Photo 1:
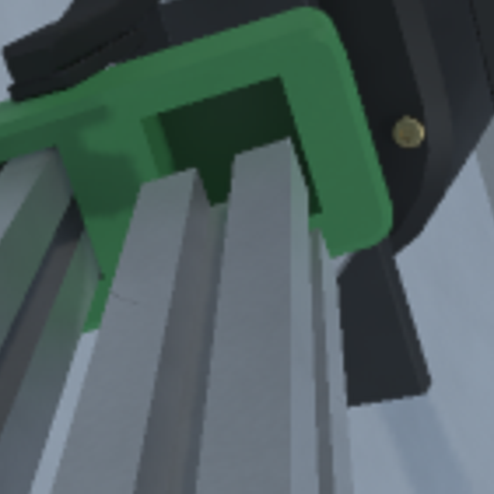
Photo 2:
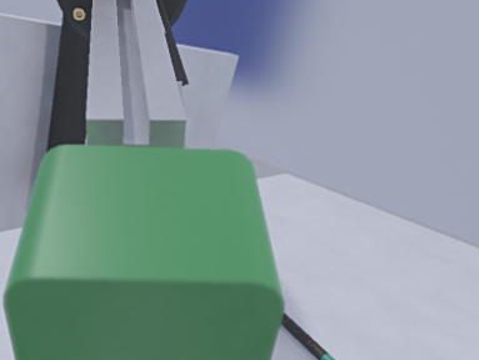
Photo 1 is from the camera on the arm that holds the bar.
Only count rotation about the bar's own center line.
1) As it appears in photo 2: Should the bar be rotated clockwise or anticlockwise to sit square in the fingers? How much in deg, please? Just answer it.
Anticlockwise, 22°

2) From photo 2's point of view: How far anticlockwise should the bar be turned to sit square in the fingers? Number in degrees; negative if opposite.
22

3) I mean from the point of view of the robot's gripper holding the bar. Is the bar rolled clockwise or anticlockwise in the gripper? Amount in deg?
Anticlockwise, 22°

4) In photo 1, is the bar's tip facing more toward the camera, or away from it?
Away

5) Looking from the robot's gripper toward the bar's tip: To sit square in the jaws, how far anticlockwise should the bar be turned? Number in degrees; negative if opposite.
-22

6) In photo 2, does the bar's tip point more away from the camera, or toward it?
Toward
